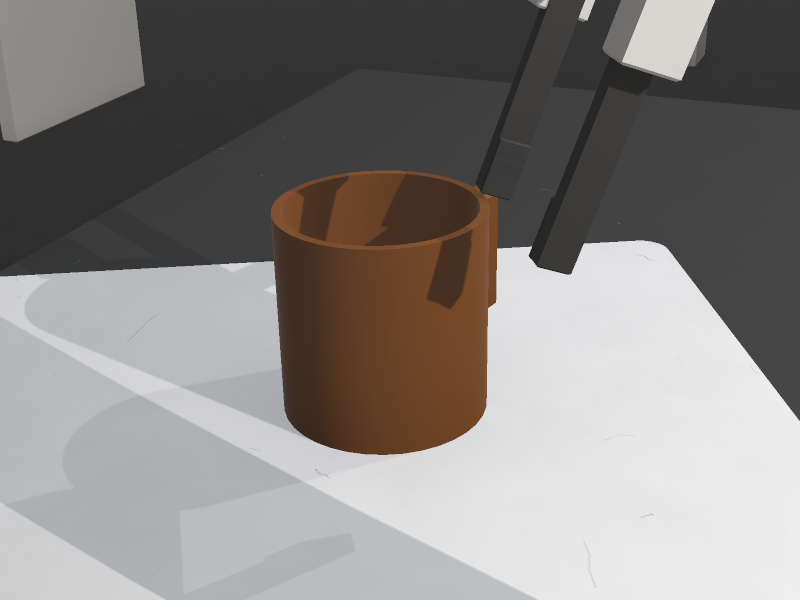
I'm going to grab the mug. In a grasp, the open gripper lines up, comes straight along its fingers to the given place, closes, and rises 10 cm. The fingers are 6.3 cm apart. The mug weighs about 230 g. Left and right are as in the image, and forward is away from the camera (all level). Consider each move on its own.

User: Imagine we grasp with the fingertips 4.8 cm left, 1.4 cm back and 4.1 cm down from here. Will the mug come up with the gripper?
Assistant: Yes

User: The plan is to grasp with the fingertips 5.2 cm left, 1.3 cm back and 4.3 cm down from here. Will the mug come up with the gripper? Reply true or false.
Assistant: true

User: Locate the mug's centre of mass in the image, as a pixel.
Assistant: [392, 317]
